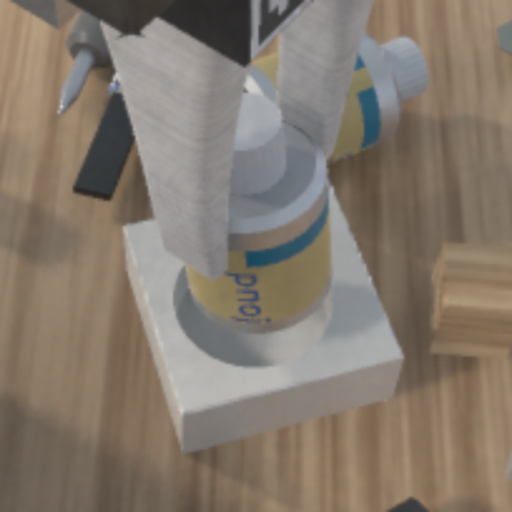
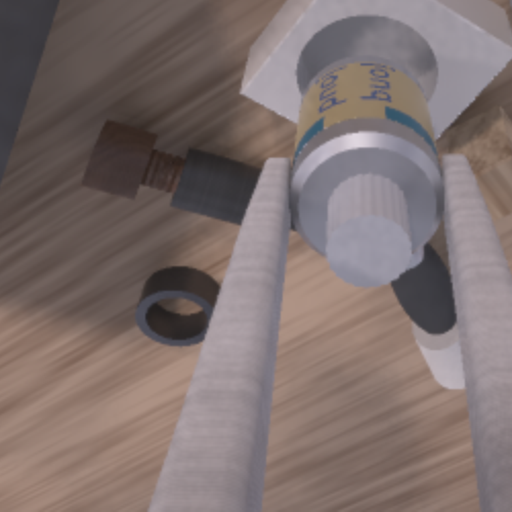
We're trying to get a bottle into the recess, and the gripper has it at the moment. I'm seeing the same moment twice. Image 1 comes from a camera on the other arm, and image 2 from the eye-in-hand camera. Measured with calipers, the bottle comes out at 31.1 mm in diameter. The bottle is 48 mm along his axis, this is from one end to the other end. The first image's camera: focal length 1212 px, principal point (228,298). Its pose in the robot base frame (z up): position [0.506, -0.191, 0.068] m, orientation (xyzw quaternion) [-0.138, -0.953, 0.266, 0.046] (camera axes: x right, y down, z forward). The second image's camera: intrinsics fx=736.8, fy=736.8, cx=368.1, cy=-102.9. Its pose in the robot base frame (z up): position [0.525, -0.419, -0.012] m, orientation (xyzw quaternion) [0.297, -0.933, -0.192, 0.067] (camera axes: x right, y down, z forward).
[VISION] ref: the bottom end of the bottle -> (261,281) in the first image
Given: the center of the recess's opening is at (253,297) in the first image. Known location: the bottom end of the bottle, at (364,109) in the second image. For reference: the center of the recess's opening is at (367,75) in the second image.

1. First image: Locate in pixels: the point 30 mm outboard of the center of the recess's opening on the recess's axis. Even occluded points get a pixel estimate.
(258,221)

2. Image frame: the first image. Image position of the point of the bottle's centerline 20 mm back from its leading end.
(253,221)

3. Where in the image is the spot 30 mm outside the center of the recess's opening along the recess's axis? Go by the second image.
(368,160)

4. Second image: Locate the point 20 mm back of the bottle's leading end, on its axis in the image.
(365,158)

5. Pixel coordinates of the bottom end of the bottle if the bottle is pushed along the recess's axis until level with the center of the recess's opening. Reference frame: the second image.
(363,83)

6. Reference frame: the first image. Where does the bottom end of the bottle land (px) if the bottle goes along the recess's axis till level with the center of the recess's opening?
(259,305)

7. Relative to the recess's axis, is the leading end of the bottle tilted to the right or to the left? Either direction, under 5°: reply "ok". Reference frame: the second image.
ok

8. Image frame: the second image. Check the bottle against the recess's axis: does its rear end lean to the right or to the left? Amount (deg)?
1° right

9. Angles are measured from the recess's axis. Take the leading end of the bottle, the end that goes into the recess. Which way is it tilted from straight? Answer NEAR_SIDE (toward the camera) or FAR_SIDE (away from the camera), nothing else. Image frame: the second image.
FAR_SIDE

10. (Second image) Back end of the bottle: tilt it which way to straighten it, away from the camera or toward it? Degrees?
Away from the camera, 9°

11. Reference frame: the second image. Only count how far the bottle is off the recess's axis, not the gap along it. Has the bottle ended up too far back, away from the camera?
Yes

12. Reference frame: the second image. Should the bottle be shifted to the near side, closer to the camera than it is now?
Yes
